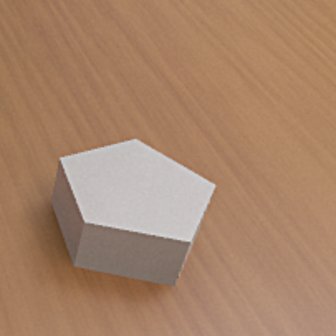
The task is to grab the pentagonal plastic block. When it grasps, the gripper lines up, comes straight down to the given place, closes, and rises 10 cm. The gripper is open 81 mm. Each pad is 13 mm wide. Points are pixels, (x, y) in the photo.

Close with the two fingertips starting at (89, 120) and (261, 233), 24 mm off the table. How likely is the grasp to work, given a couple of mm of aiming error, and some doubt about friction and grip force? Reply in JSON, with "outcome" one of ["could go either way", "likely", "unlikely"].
{"outcome": "could go either way"}
